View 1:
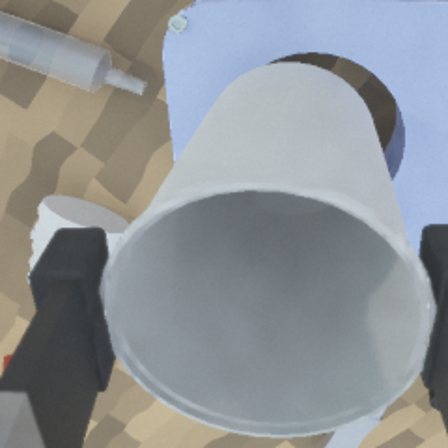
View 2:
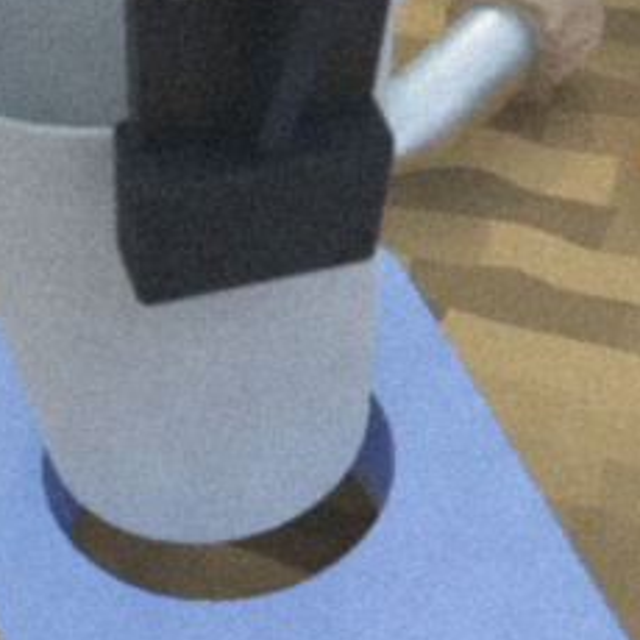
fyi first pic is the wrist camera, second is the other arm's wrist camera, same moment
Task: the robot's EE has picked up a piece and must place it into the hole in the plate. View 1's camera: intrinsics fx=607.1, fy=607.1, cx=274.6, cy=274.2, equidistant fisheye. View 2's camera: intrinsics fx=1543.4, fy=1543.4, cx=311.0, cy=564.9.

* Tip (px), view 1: [290, 143]
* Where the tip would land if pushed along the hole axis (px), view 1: [290, 139]
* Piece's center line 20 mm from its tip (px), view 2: [191, 316]
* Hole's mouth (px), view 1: [313, 141]
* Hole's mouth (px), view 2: [218, 455]
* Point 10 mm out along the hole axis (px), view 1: [312, 155]
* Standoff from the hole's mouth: 3.0 mm
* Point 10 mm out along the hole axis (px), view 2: [215, 410]
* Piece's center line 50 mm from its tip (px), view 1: [276, 246]
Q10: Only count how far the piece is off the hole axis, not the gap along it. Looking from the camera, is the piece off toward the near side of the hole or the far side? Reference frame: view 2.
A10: Far side
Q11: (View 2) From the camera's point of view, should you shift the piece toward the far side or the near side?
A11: The near side
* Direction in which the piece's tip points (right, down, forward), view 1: [0.08, -0.61, 0.79]
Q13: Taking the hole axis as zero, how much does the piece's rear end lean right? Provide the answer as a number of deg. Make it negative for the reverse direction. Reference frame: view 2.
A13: -3
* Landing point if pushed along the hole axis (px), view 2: [207, 423]
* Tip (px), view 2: [206, 410]
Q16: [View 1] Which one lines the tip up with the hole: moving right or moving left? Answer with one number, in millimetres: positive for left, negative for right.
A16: -6.4
